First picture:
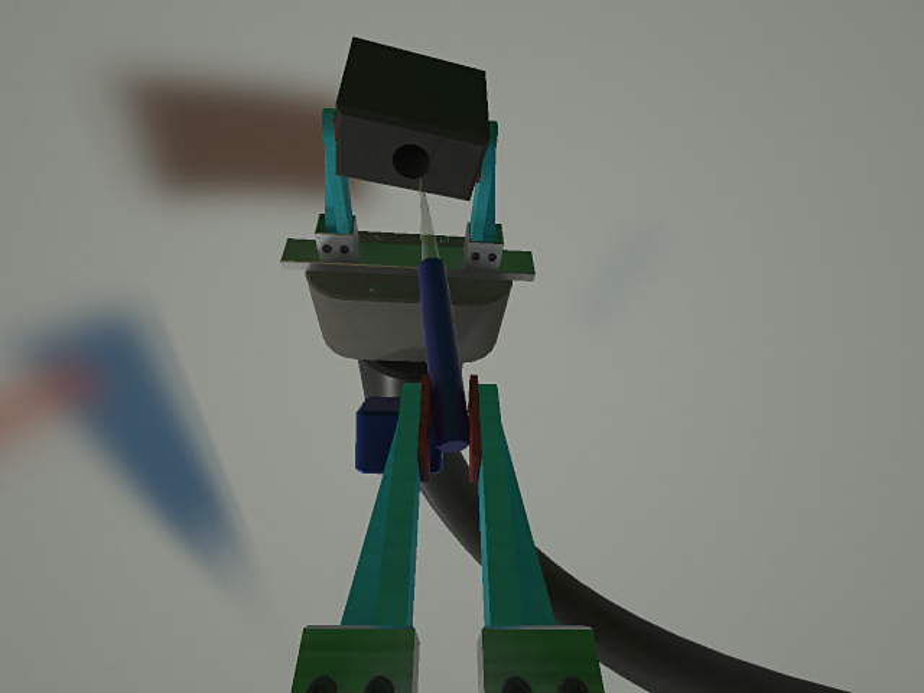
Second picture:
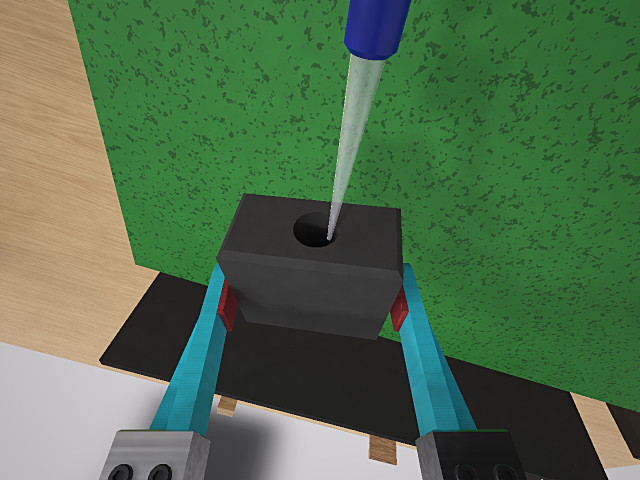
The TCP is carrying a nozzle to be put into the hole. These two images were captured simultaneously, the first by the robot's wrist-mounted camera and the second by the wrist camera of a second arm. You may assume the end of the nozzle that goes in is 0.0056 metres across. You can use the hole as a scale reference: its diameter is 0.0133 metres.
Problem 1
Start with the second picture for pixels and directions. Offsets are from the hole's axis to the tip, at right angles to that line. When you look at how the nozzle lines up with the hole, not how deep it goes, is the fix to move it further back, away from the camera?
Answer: Yes
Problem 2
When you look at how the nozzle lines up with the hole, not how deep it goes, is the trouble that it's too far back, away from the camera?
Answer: No
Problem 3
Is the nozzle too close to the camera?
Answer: Yes.
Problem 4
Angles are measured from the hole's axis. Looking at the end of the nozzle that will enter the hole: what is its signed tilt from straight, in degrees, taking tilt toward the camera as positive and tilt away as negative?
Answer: 4°
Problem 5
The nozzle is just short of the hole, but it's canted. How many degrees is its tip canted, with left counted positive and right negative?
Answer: +6°
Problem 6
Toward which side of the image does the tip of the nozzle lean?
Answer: Left
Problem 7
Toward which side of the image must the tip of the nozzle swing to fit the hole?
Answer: Right
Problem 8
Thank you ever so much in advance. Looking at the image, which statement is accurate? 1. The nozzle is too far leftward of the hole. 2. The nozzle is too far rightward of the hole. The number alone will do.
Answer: 2
